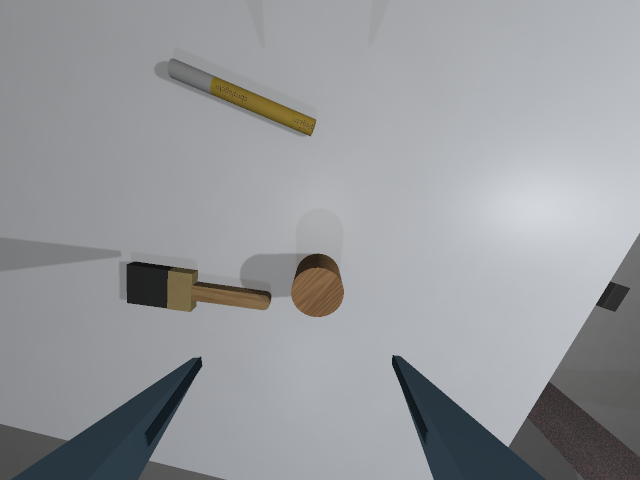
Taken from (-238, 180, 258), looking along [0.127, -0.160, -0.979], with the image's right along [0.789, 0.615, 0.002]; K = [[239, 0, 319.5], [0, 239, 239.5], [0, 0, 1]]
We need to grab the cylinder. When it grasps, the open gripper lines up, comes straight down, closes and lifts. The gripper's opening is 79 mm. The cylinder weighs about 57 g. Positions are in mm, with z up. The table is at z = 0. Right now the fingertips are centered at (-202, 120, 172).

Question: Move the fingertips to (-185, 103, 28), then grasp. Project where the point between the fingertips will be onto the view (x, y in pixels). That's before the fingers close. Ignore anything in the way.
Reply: (313, 282)

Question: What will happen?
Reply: It's held firmly, and lifts cleanly.
